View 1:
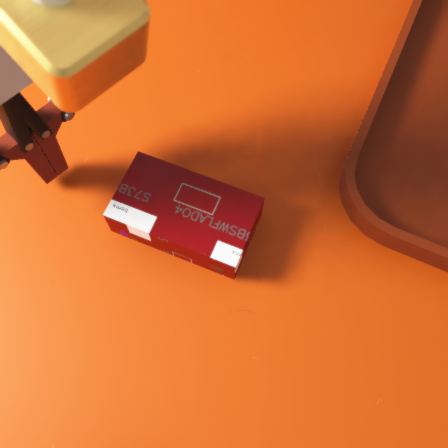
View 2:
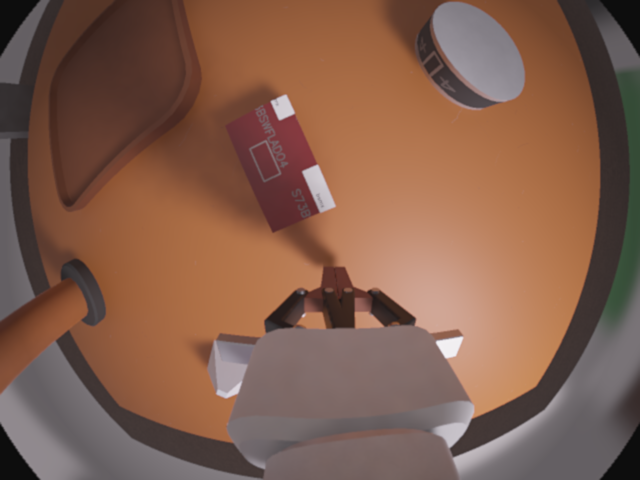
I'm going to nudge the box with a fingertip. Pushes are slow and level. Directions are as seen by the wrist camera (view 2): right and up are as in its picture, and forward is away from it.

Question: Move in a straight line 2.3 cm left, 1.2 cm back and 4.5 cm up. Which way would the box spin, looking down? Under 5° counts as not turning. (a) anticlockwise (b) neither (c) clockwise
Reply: b

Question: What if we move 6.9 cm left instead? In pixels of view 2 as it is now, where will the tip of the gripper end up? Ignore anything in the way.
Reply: (240, 271)

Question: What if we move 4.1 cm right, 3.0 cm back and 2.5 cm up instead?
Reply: (404, 237)
